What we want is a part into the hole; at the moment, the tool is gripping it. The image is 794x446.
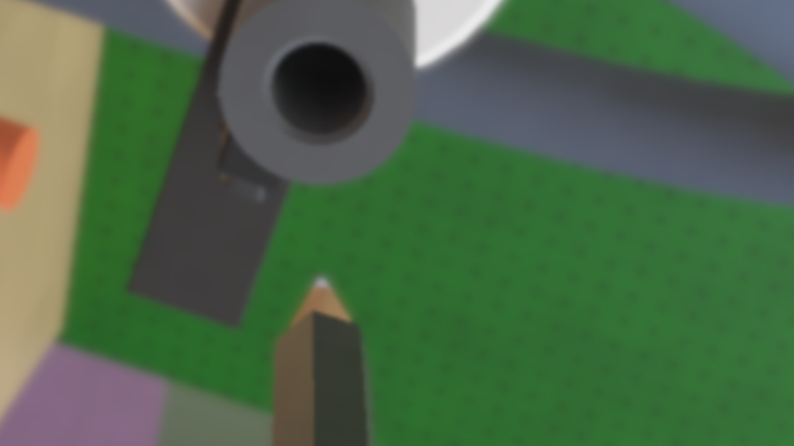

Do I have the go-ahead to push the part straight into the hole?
No. Tilt the part's tail end 2.7° left, pivoting on its leading end. Move the part 2.7 mm left and 14.3 mm toward the camera. Then push it straight in.
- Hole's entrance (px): (318, 91)
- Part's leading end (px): (321, 282)
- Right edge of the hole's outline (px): (366, 98)
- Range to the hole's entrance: 19.3 cm
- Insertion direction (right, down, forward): [-0.05, -0.43, 0.90]
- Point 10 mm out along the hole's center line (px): (313, 122)
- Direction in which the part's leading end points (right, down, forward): [-0.10, -0.40, 0.91]
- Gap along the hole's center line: 13.1 mm
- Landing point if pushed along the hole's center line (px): (327, 233)
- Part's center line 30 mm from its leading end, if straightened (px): (305, 422)
